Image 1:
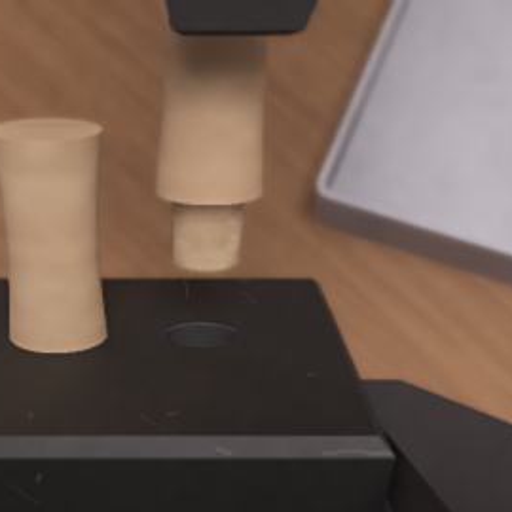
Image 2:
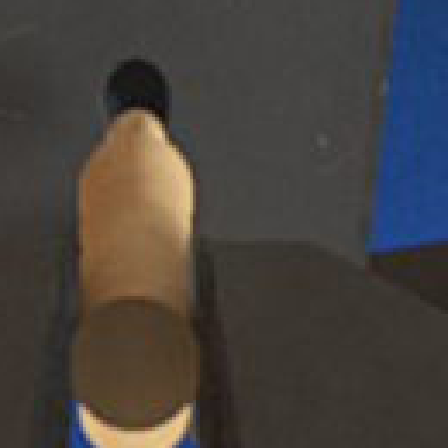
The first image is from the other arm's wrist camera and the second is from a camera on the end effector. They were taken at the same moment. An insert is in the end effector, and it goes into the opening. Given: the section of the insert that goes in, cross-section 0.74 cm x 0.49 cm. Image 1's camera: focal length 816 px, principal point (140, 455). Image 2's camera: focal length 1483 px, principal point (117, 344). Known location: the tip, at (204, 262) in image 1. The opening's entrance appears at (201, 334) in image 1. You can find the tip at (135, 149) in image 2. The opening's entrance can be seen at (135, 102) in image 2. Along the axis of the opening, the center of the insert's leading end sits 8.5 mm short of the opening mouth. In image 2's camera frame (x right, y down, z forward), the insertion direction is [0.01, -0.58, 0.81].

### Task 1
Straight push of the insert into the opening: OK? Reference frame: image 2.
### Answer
Yes. It's lined up and straight, so guide it straight in.
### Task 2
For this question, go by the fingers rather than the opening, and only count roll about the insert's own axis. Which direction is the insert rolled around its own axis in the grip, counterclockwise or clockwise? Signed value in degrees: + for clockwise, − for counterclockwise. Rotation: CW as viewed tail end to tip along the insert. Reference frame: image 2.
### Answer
0
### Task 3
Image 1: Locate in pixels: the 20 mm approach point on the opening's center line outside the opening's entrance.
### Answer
(210, 150)
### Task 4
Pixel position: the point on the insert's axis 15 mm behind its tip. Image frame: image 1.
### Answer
(212, 112)
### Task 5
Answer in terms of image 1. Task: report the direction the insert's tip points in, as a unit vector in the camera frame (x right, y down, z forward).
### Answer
[0.00, 0.81, 0.58]
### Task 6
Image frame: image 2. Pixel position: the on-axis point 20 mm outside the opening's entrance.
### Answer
(135, 222)
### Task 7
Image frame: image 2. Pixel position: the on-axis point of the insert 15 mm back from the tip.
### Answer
(135, 247)
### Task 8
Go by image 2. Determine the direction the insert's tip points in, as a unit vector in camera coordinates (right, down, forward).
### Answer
[0.01, -0.58, 0.81]
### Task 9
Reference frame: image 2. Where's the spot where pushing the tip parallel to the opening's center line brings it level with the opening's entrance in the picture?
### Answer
(135, 102)
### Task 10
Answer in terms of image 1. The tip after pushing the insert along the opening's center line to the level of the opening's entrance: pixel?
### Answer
(201, 334)
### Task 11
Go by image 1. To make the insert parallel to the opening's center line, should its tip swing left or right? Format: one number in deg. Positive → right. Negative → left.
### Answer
0
